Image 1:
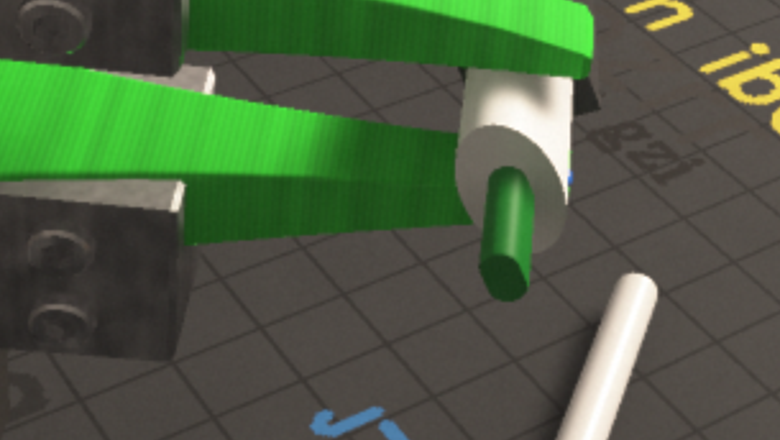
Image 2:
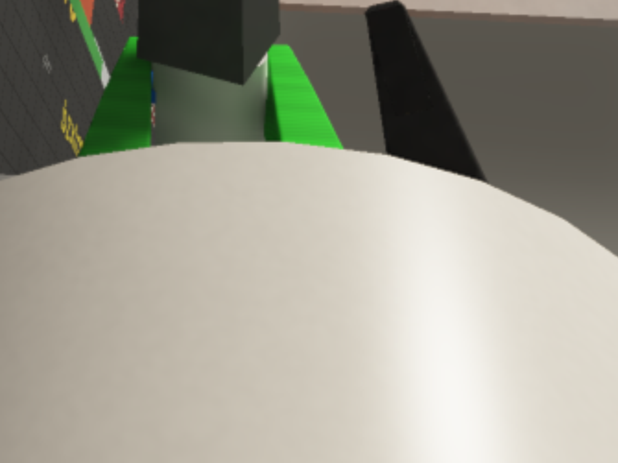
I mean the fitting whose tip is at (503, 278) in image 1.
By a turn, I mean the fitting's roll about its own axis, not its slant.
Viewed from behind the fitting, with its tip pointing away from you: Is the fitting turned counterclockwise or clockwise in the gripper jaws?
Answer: clockwise
